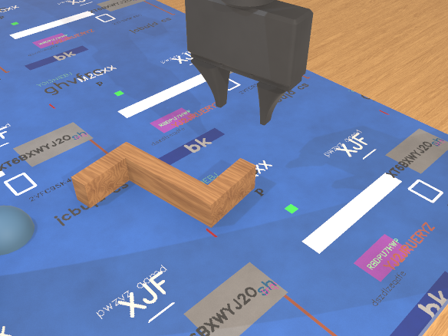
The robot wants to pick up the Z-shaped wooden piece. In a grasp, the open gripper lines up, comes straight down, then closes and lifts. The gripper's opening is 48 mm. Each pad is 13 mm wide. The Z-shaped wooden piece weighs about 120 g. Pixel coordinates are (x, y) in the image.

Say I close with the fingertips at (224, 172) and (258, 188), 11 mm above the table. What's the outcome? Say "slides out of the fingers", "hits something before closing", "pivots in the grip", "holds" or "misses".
holds
